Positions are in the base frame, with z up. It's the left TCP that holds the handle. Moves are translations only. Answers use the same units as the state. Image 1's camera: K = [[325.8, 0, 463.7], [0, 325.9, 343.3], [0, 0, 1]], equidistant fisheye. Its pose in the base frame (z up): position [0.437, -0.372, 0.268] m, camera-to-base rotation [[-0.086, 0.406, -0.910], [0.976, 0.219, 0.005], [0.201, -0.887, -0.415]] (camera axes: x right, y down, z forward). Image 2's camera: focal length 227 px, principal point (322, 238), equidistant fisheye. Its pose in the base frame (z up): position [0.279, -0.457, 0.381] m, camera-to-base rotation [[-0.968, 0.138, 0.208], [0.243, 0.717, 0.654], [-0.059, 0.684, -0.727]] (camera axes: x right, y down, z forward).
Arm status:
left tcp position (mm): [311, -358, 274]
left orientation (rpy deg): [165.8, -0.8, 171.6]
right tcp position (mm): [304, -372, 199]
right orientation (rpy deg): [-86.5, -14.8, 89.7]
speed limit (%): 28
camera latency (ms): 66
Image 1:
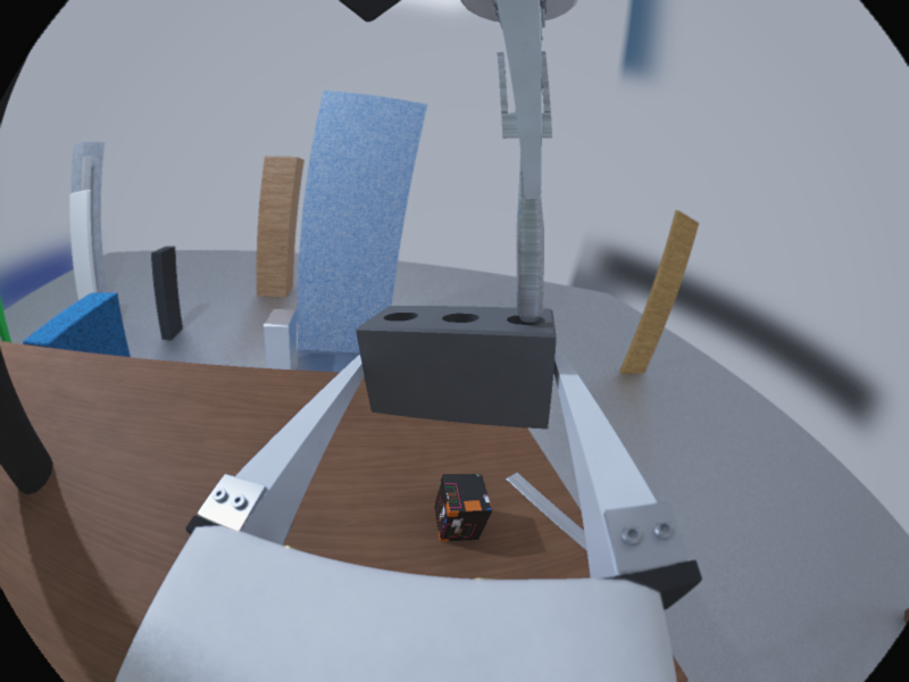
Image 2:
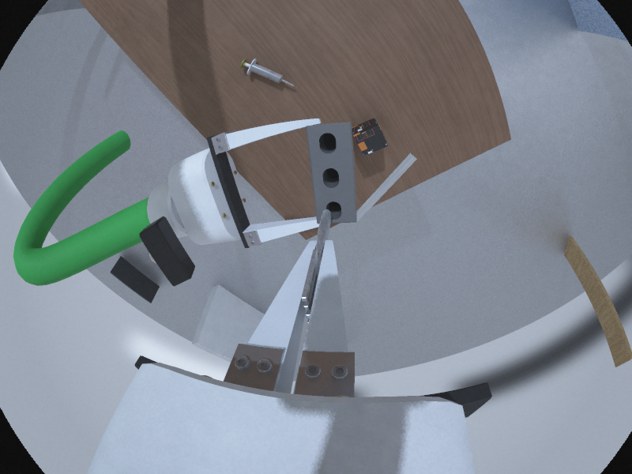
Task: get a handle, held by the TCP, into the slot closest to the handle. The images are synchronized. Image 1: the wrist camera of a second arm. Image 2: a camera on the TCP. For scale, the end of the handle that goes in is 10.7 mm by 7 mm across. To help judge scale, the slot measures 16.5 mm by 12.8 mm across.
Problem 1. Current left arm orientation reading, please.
[165.8, -0.8, 171.6]
